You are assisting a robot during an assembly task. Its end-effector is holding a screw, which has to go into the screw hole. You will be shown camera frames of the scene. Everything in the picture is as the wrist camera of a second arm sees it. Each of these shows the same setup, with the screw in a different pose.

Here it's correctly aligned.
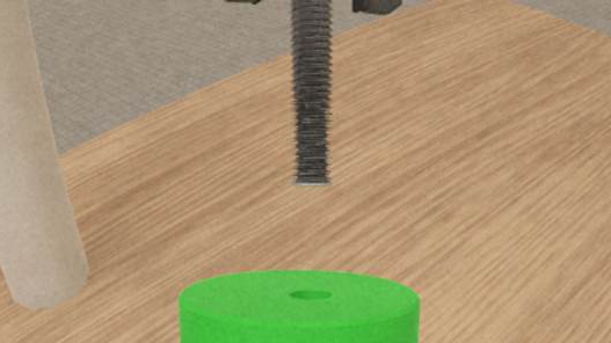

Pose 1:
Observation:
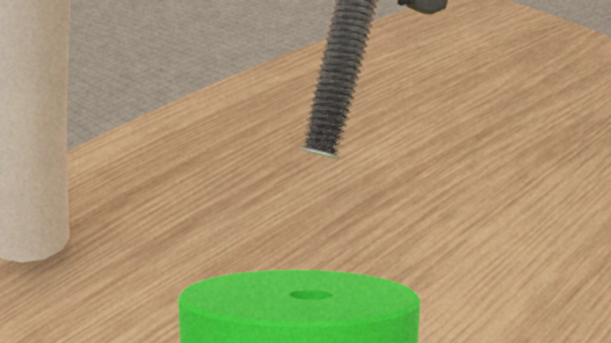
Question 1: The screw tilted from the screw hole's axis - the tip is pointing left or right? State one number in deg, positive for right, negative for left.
-14

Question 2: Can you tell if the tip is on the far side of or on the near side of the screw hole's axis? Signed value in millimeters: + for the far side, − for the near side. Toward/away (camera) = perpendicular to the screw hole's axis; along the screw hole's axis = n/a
+2.1

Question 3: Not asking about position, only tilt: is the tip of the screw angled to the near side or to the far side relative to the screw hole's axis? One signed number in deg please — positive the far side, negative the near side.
-2
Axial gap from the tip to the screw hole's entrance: 26.2 mm

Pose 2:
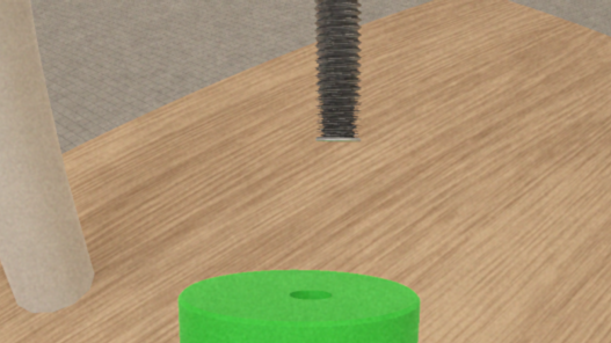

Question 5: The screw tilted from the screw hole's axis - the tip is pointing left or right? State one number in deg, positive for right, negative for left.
0

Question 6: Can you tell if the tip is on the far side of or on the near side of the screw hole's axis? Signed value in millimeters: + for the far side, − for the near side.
-9.3

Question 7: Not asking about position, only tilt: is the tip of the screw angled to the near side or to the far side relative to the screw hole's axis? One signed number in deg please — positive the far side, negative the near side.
0
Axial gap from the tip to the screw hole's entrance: 28.6 mm

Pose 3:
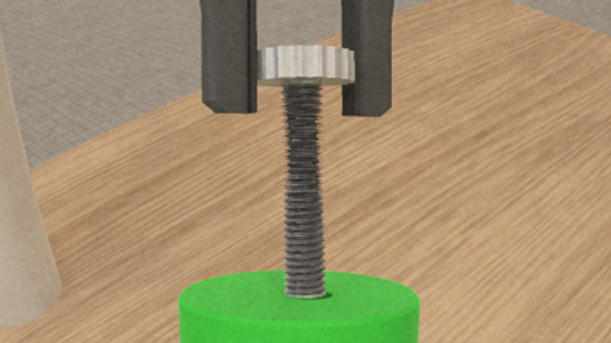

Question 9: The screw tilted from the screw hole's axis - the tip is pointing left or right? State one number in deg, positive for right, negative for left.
+1

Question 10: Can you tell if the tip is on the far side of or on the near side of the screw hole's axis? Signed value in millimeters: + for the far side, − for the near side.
-0.9

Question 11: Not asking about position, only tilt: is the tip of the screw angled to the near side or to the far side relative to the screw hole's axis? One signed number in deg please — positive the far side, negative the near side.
0
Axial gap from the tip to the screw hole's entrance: 0.2 mm
